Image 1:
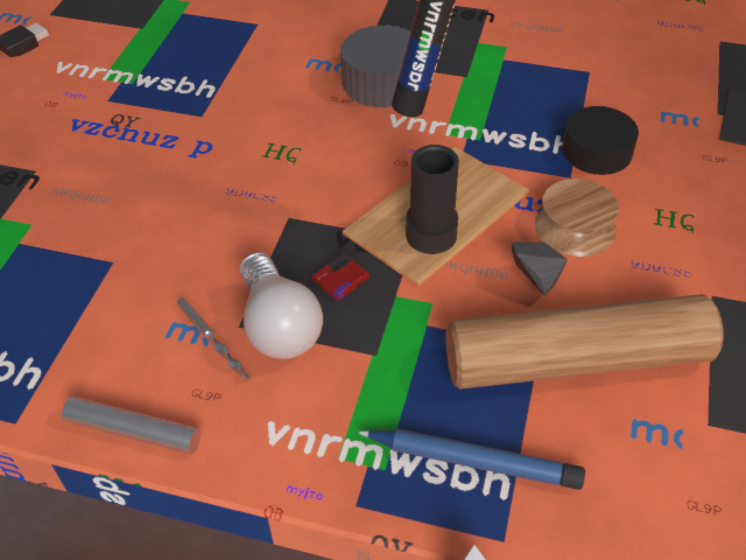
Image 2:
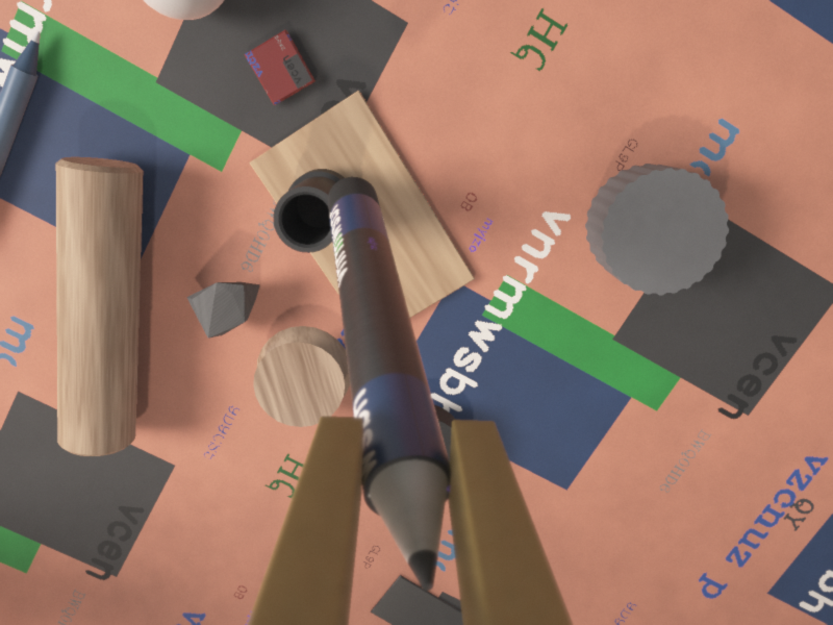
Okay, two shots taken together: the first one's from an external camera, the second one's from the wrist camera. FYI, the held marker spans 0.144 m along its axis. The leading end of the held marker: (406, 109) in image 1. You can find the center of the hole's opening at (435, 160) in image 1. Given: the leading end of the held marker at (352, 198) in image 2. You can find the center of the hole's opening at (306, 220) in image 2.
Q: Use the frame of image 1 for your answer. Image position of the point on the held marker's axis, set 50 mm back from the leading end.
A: (434, 11)
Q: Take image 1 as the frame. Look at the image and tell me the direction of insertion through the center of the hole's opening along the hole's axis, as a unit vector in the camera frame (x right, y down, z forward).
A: [0.02, 0.65, 0.76]
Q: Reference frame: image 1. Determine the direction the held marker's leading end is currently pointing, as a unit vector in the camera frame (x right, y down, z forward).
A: [-0.23, 0.77, 0.59]
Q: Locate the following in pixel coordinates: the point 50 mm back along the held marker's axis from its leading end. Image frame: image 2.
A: (367, 275)
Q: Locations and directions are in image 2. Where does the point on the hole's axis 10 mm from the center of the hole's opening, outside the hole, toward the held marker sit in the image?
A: (302, 224)
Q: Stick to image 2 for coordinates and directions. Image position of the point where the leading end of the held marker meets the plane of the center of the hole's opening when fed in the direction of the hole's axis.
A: (356, 192)
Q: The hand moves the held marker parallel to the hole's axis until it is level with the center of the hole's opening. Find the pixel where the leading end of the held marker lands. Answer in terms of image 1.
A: (406, 140)
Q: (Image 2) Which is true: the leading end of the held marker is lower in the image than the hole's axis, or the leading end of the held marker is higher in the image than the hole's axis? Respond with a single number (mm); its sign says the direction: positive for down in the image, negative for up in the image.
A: -9.7
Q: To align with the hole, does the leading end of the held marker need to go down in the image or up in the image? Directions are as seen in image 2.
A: down
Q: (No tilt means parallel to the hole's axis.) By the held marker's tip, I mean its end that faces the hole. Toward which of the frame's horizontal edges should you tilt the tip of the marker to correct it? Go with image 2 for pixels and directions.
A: Toward the bottom edge
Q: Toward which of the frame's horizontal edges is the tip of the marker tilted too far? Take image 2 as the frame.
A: Toward the top edge
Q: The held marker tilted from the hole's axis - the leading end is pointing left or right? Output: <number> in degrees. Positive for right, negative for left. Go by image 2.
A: -8
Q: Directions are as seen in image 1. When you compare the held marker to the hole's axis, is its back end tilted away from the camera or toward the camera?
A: away
